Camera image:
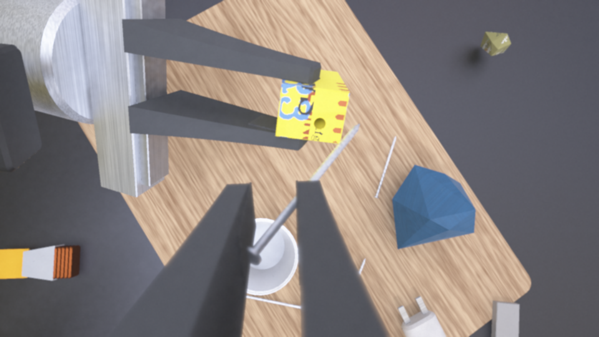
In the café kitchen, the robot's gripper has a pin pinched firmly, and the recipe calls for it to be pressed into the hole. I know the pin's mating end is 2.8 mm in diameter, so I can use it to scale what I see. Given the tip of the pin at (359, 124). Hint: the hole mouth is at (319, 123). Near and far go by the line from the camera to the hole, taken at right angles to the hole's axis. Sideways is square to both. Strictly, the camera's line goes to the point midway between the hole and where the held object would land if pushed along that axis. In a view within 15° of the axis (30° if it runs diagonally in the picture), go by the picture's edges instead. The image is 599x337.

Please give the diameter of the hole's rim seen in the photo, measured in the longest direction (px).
12

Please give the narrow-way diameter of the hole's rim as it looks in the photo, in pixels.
12

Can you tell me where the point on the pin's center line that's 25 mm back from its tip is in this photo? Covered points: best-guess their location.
(332, 156)

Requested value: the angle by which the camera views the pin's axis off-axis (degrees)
38

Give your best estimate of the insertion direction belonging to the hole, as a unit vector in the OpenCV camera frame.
[-0.01, -0.43, 0.90]

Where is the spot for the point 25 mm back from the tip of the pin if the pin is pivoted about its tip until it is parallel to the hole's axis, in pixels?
(371, 146)

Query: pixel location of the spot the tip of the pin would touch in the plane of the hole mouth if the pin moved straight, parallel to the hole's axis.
(356, 118)

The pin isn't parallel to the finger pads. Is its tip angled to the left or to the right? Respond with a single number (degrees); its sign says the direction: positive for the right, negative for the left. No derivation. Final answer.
+32

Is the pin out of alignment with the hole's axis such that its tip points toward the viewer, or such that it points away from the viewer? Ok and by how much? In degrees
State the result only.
1° toward

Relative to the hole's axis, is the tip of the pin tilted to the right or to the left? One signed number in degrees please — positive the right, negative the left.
+34

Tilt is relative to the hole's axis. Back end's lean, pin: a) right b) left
b
